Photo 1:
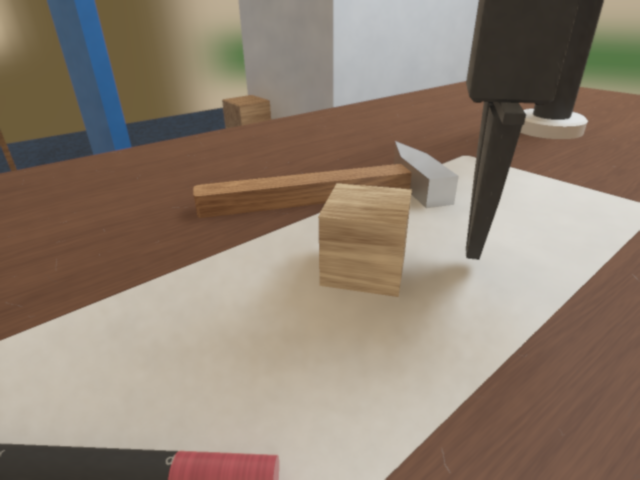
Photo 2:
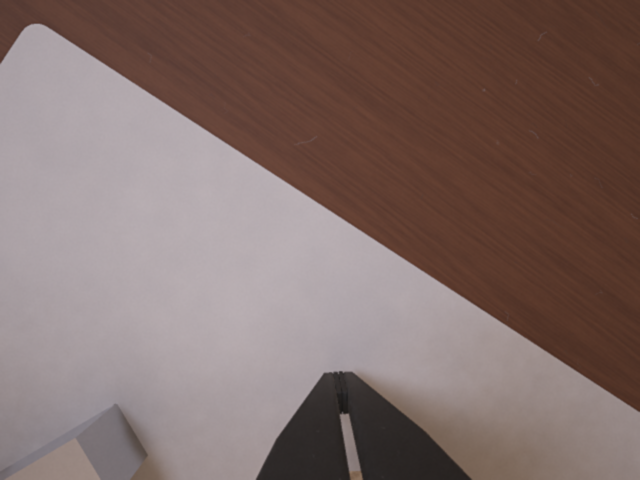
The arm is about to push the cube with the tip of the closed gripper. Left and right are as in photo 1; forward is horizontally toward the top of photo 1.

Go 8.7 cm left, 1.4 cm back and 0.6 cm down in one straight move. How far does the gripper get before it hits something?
About 4.5 cm
